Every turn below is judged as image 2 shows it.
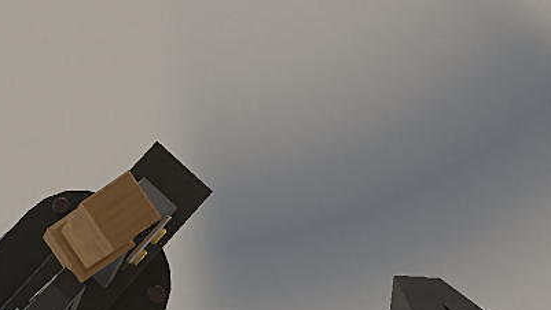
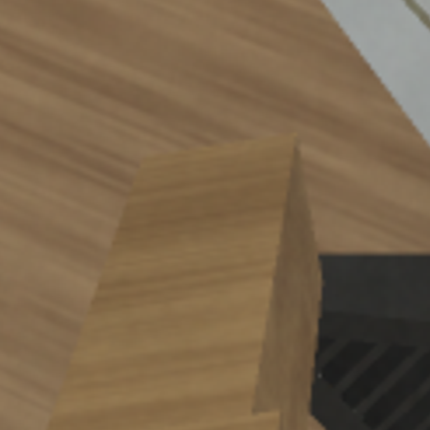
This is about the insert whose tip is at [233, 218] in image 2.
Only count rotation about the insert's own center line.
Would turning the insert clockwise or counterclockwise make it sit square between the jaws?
clockwise

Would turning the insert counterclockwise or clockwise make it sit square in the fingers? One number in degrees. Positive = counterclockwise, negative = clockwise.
-13
